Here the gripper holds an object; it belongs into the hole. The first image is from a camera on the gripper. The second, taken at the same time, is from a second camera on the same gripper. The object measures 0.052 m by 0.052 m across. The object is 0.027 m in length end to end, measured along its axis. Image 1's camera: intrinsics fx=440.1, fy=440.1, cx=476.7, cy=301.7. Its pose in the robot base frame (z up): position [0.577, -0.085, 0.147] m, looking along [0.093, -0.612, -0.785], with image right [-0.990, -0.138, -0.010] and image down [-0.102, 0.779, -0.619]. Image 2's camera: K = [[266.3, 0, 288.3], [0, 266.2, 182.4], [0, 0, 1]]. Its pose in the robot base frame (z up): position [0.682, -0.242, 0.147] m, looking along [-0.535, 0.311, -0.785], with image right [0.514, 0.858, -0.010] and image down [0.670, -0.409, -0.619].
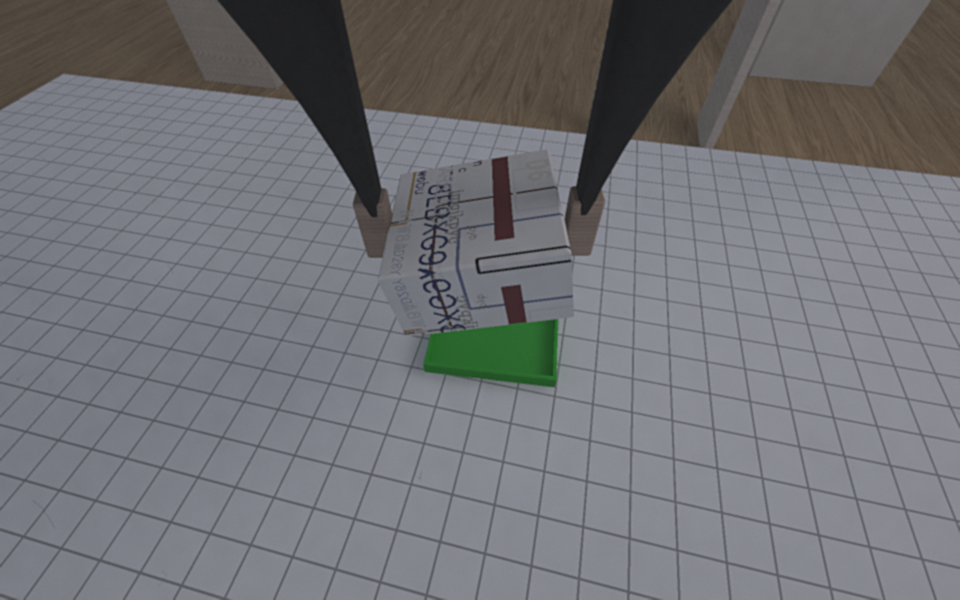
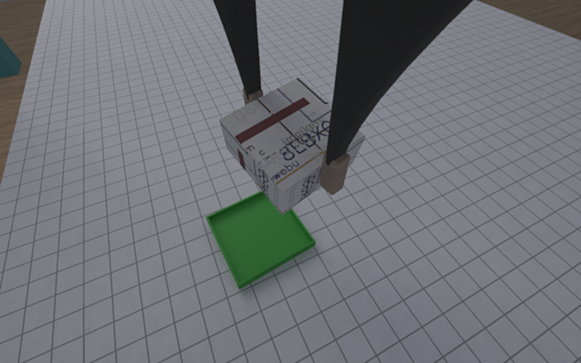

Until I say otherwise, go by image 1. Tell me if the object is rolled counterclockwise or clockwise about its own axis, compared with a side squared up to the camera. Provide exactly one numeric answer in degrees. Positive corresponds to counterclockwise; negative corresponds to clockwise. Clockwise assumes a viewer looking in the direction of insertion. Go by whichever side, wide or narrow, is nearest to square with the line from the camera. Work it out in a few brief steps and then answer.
Across its bottom, its midline runs from [416, 279] to [560, 259]
Square to the camera, that would run from [416, 286] to [558, 252]
So it's rolled about 9° clockwise
Answer: -9
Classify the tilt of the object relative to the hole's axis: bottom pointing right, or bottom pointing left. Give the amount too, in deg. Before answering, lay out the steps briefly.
Bottom at [487, 269]
20 mm back along its center line: [476, 224]
If it were straight, that would be at [487, 226]
The difference has a component of 11.5 px left
At about 3.21 px/mm, that's 11.5 / 3.21 = 3.6 mm
Its top leans asin(3.6 / 20) = 10° that way, so its bottom points right
Answer: right, 10°
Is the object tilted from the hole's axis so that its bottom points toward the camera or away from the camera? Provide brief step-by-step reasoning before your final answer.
Bottom at [487, 269]
20 mm back along its center line: [476, 224]
If it were straight, that would be at [487, 226]
The difference has a component of 2.5 px away from the camera
At about 2.17 px/mm, that's 2.5 / 2.17 = 1.2 mm
Its top leans asin(1.2 / 20) = 3° that way, so its bottom points toward the camera
Answer: toward
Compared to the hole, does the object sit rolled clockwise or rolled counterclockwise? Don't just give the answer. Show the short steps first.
Across its bottom, its midline runs from [416, 279] to [560, 259]
Matched to the hole, that would run from [418, 272] to [561, 267]
So it's rolled about 8° counterclockwise
Answer: counterclockwise
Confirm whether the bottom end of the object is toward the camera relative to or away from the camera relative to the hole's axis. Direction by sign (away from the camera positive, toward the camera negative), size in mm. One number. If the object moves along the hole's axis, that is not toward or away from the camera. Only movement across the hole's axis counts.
-26.2
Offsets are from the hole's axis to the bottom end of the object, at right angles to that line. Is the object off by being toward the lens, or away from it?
Toward the lens, 26.2 mm.
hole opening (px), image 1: [496, 318]
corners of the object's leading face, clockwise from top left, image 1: [422, 233], [552, 214], [570, 316], [409, 335]
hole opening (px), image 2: [258, 228]
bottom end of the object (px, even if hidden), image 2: [289, 156]
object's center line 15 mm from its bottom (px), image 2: [291, 141]
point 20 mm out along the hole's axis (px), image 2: [255, 214]
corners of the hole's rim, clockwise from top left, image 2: [208, 217], [273, 186], [312, 240], [239, 282]
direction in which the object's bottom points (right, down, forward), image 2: [-0.05, 0.47, 0.88]
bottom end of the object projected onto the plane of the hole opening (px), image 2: [290, 214]
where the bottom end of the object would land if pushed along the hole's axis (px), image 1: [486, 363]
